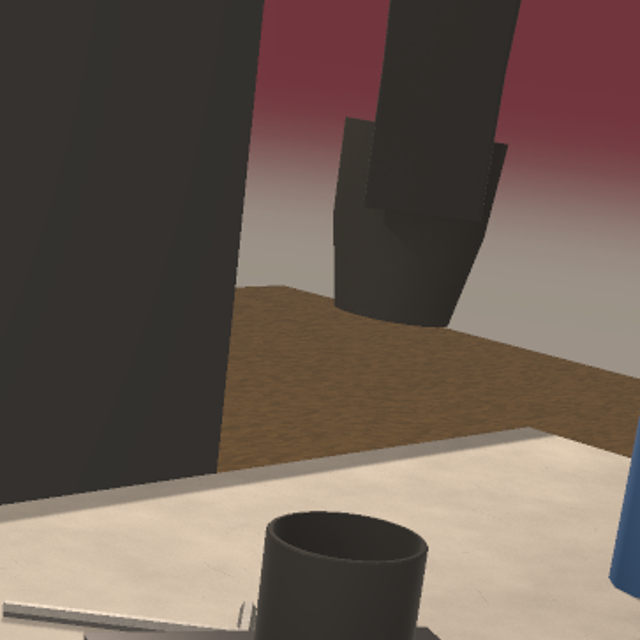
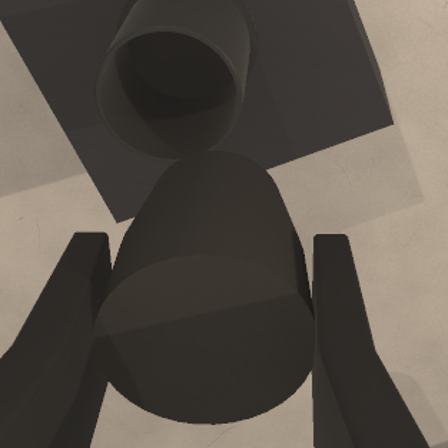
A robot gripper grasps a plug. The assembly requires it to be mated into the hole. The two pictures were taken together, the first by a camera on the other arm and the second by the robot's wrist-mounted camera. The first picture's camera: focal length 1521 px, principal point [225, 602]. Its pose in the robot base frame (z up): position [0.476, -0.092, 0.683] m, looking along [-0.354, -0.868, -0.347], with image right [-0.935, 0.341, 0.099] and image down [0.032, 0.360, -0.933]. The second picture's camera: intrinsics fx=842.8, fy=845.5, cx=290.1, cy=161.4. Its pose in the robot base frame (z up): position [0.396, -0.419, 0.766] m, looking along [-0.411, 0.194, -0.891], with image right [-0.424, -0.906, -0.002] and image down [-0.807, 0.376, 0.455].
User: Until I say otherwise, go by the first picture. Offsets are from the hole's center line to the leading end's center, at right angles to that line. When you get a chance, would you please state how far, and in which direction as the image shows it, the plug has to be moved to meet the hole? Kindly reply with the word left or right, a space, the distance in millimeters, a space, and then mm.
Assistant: left 2.8 mm
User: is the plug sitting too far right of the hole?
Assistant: yes
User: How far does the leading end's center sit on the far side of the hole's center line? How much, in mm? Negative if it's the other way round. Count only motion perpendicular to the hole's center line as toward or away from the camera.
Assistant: 14.5
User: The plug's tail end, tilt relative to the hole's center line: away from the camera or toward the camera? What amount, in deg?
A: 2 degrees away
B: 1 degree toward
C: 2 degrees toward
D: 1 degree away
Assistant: A
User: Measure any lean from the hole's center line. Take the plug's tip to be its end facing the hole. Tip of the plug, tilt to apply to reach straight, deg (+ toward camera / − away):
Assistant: -2°
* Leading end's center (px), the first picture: [391, 314]
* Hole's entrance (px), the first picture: [347, 535]
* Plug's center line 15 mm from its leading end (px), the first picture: [405, 241]
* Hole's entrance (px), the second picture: [168, 97]
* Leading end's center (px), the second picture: [216, 206]
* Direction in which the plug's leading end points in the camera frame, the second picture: [-0.03, -0.50, 0.86]
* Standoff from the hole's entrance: 43.8 mm
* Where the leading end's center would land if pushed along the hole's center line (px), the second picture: [232, 111]
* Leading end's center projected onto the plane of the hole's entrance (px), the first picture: [363, 517]
